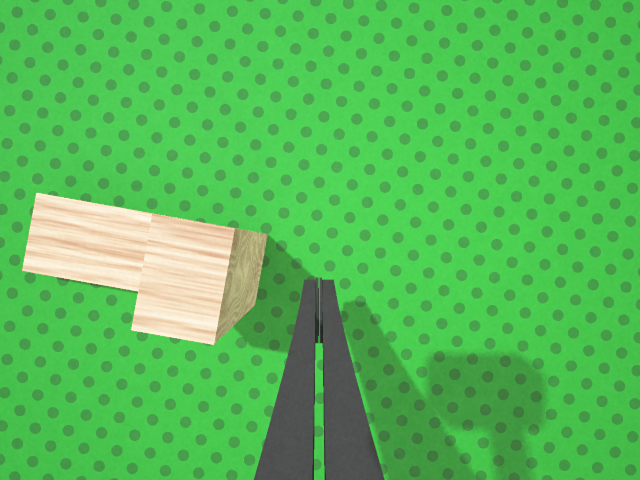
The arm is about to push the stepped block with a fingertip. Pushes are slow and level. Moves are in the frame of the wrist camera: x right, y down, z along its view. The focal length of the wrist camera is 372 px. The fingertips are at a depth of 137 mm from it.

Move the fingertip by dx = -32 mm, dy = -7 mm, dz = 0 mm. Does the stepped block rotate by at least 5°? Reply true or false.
false
